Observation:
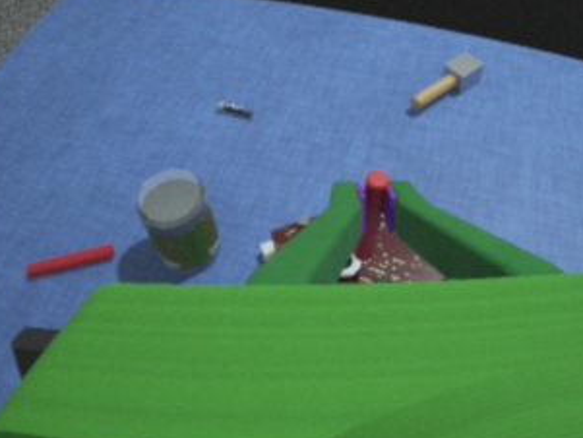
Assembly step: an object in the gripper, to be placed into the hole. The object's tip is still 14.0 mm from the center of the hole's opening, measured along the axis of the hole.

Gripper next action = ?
Swing the object's rear end 4° left and 2° to the far side, pivoting on its bottom. Move the object 7.2 mm left and 4.4 mm to the far side. Then guide it straight in.
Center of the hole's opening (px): (343, 260)
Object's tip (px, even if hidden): (362, 253)
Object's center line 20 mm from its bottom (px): (368, 226)
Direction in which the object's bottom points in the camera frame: [-0.08, 0.59, 0.80]
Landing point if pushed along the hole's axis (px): (361, 271)
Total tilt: 4°
